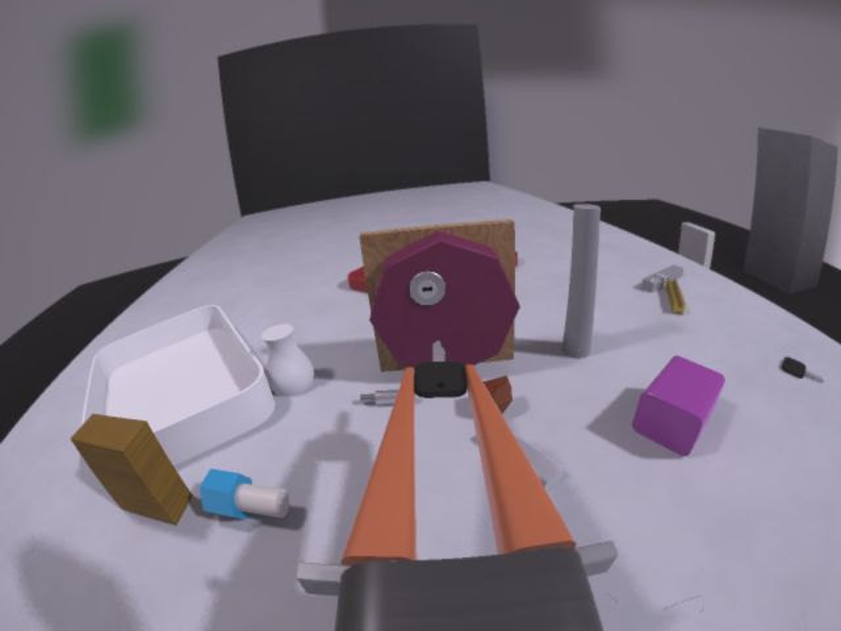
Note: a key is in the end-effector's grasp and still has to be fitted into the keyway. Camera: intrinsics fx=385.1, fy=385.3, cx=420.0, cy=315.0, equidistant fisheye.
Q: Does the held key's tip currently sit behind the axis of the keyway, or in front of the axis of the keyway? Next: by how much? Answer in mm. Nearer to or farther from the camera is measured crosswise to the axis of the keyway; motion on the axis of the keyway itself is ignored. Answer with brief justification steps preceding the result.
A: Tip at [438, 343], keyway at [427, 289]
Gap along the axis ≈ 43.3 mm
Pushed straight in, it lands at [434, 308]
Its miss has a component of 20.1 px away from the viewer
Scale that way ≈ 1.47 px/mm
Offset = 20.1 / 1.47 = 13.7 mm
=> behind, 13.7 mm
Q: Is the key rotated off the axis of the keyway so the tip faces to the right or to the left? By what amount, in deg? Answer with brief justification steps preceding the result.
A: Tip at [438, 343]
30 mm back along its center line: [440, 375]
If it were straight, that would be at [442, 375]
The difference has a component of 2.3 px to the left
At about 2.16 px/mm, that's 2.3 / 2.16 = 1.1 mm
Its back end leans asin(1.1 / 30) = 2° that way, so its tip points to the right
=> right, 2°
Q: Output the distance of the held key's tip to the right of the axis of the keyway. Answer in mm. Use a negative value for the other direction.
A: 2.9
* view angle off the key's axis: 30°
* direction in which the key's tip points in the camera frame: [0.01, -0.44, 0.90]
